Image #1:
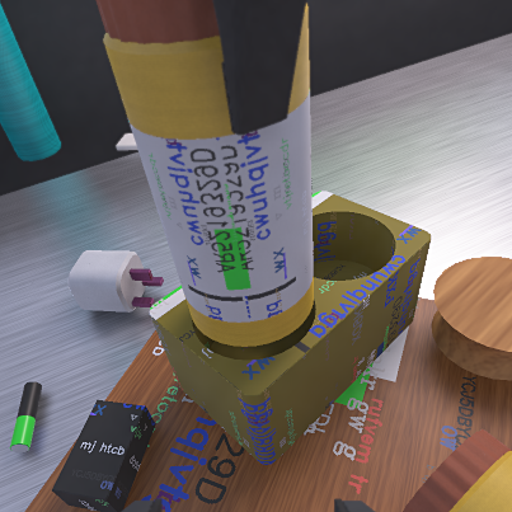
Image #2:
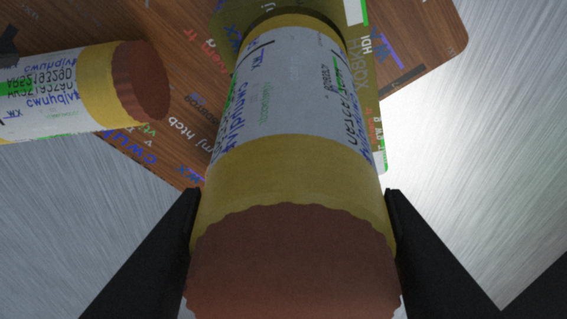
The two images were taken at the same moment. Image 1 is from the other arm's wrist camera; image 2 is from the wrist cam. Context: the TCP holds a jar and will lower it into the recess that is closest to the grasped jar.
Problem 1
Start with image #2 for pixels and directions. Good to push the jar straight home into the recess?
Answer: Yes. It's lined up and straight, so guide it straight in.
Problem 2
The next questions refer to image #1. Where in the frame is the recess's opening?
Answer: (253, 310)
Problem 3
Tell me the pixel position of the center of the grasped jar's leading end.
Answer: (251, 300)
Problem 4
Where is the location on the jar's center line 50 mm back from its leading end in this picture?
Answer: (237, 214)
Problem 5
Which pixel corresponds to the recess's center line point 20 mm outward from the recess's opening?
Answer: (248, 280)
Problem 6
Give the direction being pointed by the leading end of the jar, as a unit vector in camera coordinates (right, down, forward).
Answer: [0.12, 0.69, 0.72]
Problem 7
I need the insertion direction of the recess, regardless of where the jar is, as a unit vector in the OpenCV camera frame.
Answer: [0.12, 0.69, 0.72]
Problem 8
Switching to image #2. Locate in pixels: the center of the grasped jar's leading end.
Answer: (292, 68)
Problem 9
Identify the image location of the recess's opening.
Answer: (292, 62)
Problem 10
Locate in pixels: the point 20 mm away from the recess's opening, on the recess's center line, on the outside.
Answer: (292, 80)
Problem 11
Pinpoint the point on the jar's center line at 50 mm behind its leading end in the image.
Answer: (292, 122)
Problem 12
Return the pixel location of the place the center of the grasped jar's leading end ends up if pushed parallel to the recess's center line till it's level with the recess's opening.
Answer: (292, 62)
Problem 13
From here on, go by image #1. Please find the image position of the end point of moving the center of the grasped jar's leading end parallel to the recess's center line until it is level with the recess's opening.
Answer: (253, 310)
